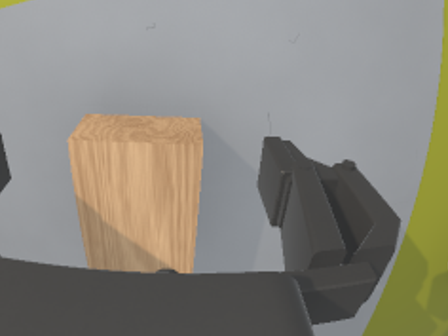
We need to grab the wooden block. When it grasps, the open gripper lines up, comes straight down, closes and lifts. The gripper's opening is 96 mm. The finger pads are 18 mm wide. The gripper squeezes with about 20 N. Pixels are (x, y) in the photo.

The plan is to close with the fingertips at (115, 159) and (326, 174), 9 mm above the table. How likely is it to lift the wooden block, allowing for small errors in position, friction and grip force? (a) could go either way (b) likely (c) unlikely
c
